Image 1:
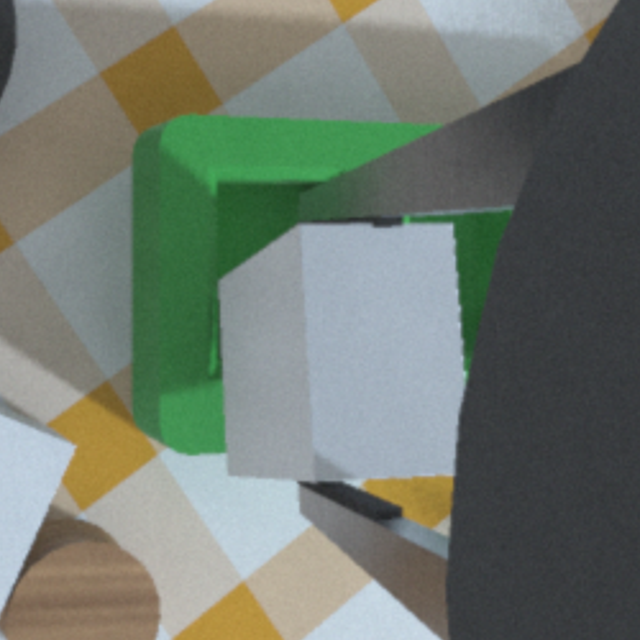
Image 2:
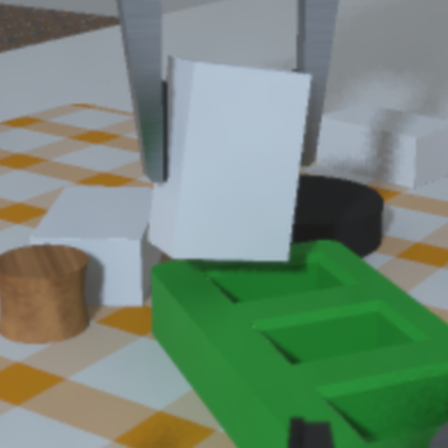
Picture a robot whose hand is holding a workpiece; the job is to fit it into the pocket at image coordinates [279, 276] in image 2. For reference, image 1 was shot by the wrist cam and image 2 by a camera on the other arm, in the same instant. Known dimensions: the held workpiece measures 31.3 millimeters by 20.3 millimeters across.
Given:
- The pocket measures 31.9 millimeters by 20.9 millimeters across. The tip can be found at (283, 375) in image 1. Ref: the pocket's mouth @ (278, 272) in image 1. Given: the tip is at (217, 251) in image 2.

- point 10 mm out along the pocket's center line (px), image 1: (300, 272)
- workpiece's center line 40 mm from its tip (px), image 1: (363, 354)
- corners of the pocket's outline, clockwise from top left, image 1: (220, 177), (334, 179), (334, 363), (220, 367)
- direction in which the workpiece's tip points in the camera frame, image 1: [-0.22, 0.17, 0.96]
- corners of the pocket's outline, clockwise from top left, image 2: (209, 270), (317, 255), (350, 281), (237, 299)
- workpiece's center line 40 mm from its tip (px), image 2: (235, 97)
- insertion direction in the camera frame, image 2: [-0.03, 0.96, 0.29]
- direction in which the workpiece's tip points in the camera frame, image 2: [-0.13, 0.98, 0.12]
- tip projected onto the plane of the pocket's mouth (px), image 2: (217, 281)
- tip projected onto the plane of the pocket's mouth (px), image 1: (264, 370)
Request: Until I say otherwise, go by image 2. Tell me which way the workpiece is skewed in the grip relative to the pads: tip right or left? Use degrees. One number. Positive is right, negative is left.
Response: -10
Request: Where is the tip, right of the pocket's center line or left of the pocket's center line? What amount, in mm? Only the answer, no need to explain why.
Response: left, 16.4 mm
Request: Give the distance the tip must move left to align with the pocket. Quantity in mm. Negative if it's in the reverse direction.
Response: -16.4
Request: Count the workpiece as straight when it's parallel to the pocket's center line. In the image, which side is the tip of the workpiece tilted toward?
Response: Left
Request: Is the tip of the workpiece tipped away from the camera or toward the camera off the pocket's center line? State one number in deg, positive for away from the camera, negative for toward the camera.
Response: -10
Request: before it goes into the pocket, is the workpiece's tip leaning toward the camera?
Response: yes
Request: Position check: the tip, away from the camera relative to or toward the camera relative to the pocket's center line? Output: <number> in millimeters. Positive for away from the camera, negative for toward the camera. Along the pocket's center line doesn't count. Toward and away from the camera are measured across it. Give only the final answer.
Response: -3.9
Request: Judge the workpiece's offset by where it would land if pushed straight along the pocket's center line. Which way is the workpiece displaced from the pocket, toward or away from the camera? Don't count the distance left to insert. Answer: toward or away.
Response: toward
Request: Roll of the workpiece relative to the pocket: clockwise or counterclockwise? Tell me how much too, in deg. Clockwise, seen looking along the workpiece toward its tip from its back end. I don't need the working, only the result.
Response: 0°
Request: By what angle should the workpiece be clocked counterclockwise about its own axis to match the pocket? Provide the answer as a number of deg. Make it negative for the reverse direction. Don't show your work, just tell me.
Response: 0
